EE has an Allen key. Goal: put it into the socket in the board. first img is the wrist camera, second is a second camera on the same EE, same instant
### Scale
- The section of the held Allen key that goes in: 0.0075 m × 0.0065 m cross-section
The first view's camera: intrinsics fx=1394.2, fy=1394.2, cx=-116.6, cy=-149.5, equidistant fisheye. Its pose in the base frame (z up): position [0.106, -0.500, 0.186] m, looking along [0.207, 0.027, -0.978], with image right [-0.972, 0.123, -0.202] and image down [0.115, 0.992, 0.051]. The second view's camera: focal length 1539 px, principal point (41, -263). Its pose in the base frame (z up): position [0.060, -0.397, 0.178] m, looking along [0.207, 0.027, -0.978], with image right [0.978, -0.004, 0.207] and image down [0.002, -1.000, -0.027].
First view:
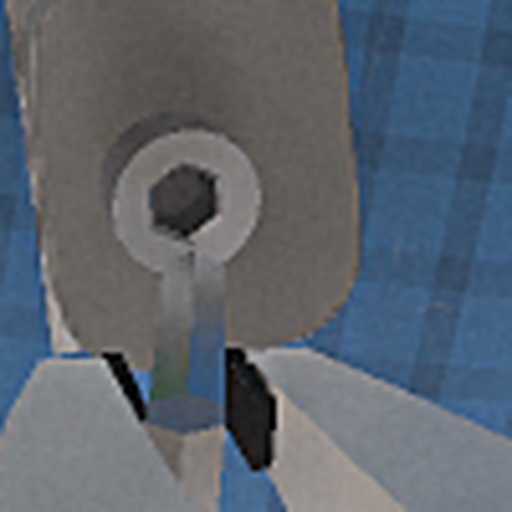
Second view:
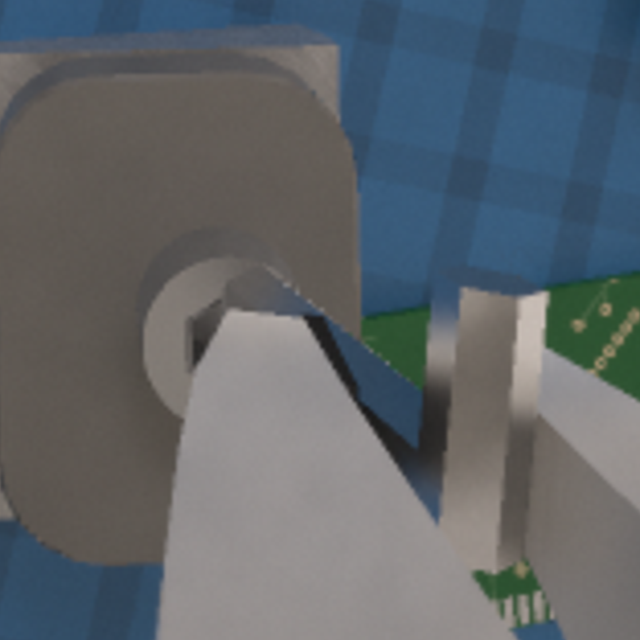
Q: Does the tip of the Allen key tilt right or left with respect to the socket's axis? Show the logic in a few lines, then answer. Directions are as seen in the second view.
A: Tip at (253, 303)
30 mm back along its center line: (403, 431)
If it were straight, that would be at (310, 444)
The difference has a component of 92.3 px right
At about 13.55 px/mm, that's 92.3 / 13.55 = 6.8 mm
Its tail end leans asin(6.8 / 30) = 13° that way, so its tip points left
Final answer: Left
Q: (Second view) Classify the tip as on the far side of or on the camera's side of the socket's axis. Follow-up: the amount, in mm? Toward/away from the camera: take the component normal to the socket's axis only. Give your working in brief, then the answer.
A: The second view: tip at (253, 303), socket at (229, 344)
The first view: tip at (193, 279), socket at (187, 203)
Let g be the gap along the axis, d the offset away from the second view's camera, and s the offset to the right in the second view
s ≈ 3.5 mm
In the second view it looks -2.7 mm out along the axis: 0.36 g + 0.93 d - 0.03 s = -2.7
In the first view it looks 6.9 mm out along the axis: 0.35 g - 0.92 d - 0.2 s = 6.9
Solving: g = 7.1 mm, d = -5.5 mm
Final answer: Camera's side, 5.5 mm
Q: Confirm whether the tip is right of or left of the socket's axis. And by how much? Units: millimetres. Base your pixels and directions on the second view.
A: Right, 3.5 mm
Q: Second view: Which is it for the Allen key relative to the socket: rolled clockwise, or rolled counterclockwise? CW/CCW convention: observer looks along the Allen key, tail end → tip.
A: Clockwise
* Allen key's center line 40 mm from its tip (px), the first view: (182, 453)
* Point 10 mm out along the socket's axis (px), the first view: (207, 229)
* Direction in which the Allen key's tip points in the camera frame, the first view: [0.23, -0.07, 0.97]
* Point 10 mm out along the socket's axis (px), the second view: (243, 385)
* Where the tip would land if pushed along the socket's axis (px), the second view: (243, 277)
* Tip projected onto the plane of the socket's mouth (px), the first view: (179, 259)
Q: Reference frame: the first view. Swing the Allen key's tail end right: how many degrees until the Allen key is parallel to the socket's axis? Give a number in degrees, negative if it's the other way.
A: +13
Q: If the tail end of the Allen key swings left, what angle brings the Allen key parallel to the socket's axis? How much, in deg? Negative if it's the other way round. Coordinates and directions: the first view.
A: -13
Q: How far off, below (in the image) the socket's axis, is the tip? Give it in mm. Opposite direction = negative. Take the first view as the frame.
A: +6.6
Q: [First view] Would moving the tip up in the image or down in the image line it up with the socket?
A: Up
